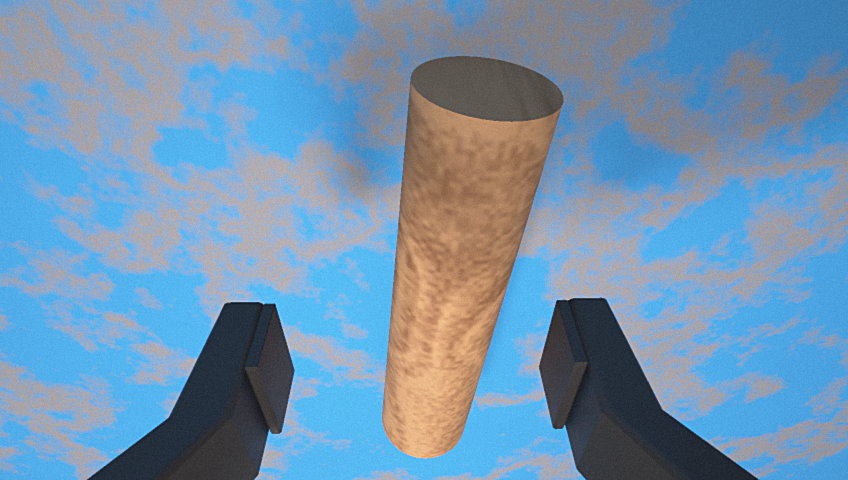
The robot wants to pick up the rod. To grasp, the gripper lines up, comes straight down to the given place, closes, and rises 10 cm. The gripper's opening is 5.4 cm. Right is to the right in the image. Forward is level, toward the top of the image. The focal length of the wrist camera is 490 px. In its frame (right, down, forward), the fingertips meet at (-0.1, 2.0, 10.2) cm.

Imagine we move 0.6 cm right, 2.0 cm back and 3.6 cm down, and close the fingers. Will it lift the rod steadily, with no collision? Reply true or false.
true
